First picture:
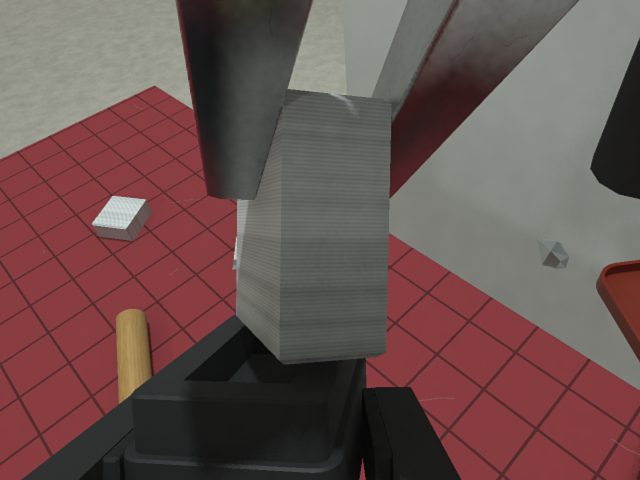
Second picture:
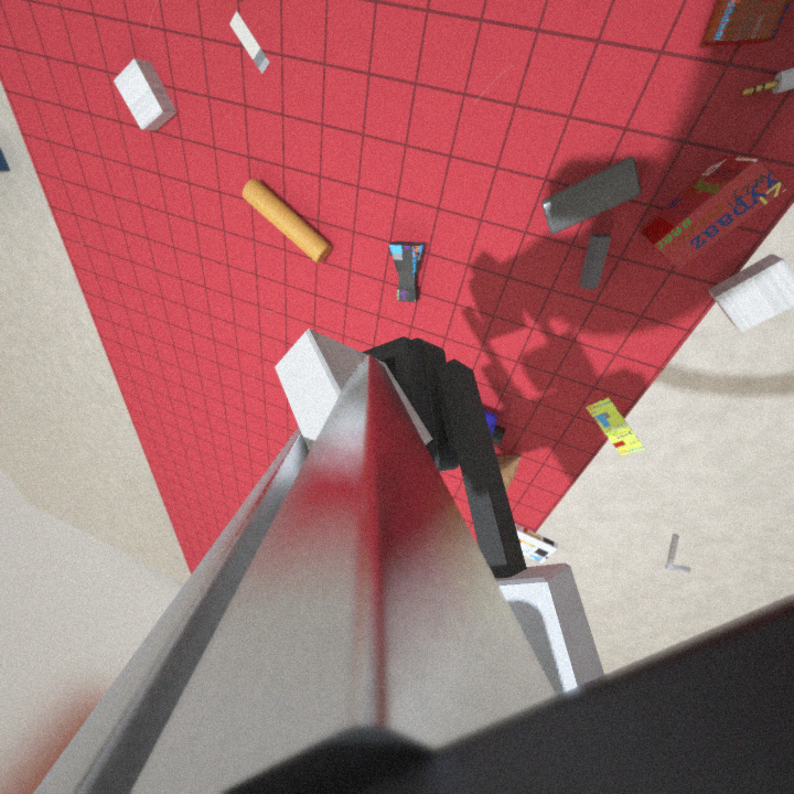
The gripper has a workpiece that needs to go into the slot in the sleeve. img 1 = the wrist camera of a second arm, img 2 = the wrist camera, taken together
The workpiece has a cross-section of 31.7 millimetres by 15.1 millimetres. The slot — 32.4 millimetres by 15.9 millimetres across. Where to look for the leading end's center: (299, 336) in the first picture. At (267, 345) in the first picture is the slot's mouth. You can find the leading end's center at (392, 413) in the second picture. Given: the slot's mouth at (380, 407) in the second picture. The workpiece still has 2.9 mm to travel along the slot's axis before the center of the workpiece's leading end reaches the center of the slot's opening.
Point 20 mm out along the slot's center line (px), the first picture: (261, 229)
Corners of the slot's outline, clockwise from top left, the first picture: (183, 380), (250, 320), (326, 320), (291, 383)
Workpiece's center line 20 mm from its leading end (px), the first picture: (301, 212)
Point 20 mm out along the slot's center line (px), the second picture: (338, 401)
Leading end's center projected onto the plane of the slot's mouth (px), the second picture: (397, 414)
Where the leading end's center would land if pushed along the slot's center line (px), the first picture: (300, 353)
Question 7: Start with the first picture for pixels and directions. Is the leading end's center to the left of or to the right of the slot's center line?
Right
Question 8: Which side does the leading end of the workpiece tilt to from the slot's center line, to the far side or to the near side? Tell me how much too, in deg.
4° to the near side
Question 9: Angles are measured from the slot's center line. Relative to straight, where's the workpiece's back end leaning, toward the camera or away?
It's leaning away from the camera.
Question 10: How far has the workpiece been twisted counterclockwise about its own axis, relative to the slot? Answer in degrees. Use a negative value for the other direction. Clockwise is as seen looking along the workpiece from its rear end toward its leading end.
+29
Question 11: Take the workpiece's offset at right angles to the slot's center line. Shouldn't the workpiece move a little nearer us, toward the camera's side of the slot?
No
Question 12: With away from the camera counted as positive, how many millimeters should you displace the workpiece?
5 mm
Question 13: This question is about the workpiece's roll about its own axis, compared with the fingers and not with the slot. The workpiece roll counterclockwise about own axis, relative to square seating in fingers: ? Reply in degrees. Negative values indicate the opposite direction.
0
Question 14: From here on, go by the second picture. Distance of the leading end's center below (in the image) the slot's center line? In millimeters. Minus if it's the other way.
+2
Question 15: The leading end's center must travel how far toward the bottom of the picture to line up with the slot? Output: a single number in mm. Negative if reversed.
-2
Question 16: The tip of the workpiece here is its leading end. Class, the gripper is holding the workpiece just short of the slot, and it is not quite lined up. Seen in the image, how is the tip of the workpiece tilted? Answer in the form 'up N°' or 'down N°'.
down 5°
